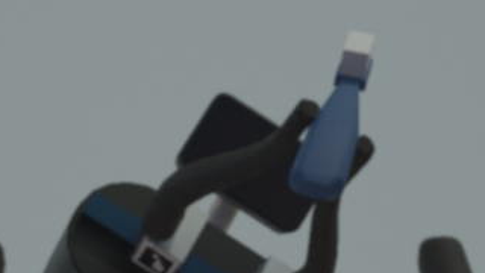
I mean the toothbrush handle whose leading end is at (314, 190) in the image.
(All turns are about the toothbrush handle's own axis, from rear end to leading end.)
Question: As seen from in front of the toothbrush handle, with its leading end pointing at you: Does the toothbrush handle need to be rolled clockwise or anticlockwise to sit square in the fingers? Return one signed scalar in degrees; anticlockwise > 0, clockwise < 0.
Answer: -23.9
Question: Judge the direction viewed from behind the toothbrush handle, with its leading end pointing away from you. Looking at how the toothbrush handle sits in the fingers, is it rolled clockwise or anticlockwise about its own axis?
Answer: clockwise
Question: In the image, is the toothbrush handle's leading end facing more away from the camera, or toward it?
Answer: toward
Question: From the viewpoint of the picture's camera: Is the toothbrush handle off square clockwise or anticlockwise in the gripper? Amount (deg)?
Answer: 23.9° anticlockwise
